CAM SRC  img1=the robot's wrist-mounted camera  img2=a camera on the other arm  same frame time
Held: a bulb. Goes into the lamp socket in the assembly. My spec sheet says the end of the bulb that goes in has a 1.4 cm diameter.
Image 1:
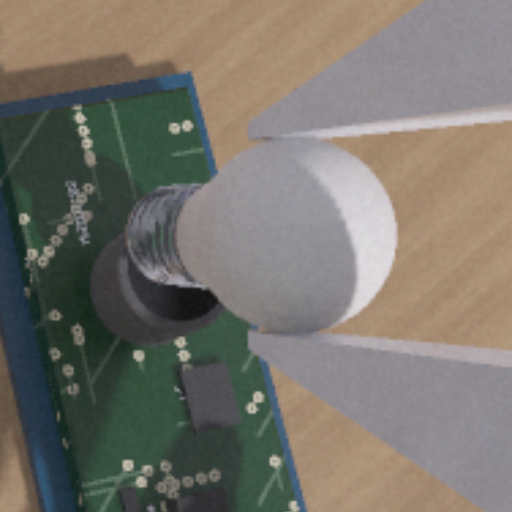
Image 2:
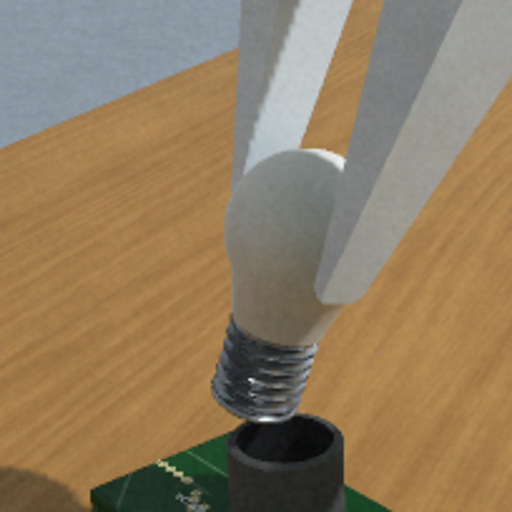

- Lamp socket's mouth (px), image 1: [177, 269]
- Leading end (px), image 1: [167, 235]
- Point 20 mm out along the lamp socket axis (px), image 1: [227, 239]
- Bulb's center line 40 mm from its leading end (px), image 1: [353, 235]
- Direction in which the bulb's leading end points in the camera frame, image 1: [-0.35, 0.00, 0.93]
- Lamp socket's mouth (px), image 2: [285, 438]
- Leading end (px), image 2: [253, 399]
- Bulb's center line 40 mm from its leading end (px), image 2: [326, 159]
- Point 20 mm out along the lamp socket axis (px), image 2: [281, 317]
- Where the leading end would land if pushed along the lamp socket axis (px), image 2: [255, 434]
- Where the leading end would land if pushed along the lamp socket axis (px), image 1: [154, 244]
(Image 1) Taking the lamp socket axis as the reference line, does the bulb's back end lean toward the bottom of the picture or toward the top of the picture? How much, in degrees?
Down, 12 degrees
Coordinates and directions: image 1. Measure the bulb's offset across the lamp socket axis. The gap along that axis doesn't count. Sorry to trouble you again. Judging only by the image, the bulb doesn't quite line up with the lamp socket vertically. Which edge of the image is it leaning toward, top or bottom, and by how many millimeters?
Top, 3.6 mm
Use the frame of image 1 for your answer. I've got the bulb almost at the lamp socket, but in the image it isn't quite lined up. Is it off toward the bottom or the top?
top
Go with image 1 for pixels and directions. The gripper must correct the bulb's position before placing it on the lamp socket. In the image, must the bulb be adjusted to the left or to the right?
To the right
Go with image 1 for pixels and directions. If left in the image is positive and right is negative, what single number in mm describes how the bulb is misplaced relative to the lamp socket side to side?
+3.4 mm
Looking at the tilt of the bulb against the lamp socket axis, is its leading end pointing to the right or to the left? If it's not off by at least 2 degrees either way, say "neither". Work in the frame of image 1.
Left
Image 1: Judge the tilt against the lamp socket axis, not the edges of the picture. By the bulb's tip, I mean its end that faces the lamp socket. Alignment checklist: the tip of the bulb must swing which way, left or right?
right
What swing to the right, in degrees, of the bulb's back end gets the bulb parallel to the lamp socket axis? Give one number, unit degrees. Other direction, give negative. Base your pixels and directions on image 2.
-16
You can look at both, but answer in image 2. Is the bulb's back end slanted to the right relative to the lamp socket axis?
Yes
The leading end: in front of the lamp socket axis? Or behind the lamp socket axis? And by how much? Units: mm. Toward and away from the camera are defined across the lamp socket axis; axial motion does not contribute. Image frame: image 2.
Behind, 1.8 mm
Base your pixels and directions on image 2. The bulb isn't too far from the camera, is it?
Yes, it is.
